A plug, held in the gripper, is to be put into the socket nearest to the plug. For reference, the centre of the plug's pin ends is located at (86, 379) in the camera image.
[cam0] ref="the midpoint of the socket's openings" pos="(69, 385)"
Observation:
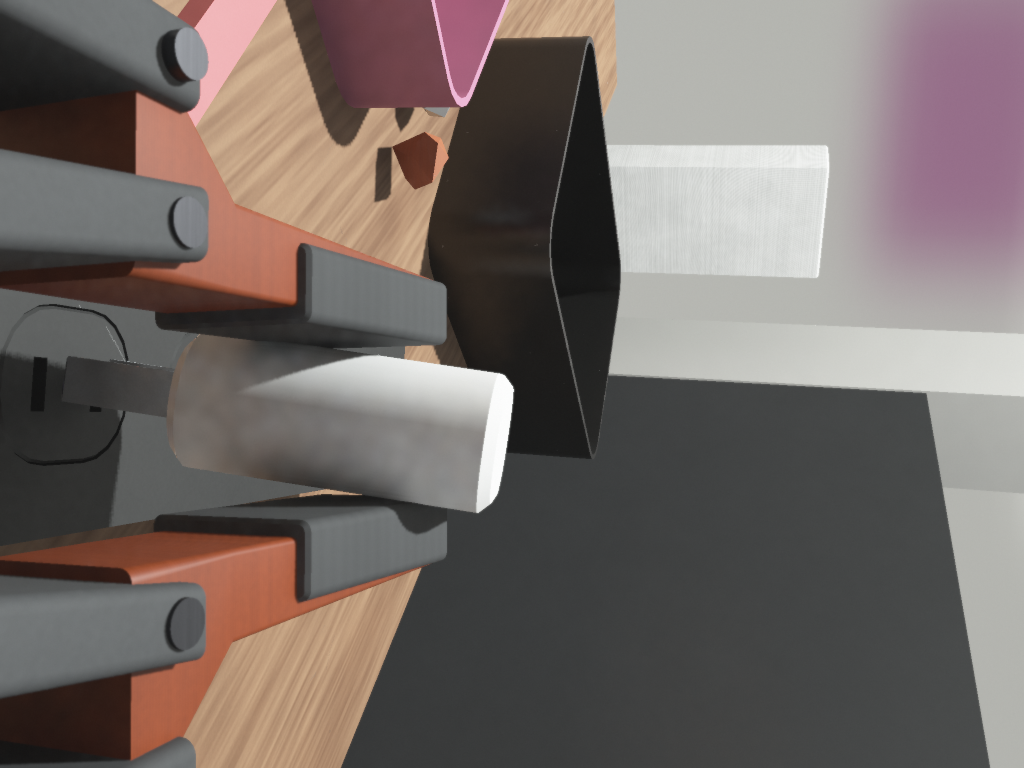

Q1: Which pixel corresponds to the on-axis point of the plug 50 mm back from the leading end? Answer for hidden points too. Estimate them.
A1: (428, 431)
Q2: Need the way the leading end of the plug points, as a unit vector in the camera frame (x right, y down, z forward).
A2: [-0.99, -0.15, 0.05]
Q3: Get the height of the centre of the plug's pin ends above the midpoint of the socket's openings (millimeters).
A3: 3 mm
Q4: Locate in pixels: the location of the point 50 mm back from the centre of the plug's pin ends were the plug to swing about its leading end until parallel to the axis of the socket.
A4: (416, 400)
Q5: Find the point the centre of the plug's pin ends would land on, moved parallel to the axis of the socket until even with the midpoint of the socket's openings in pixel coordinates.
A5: (69, 377)
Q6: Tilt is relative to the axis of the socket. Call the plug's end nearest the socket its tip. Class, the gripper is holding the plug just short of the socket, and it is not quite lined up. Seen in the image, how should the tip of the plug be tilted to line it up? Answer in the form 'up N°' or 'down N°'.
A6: down 5°
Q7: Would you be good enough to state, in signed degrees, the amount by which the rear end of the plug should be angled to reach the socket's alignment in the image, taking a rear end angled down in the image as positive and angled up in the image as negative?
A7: -5°
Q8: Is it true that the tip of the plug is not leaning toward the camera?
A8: No
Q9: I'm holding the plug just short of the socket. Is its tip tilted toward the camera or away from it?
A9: Toward the camera.
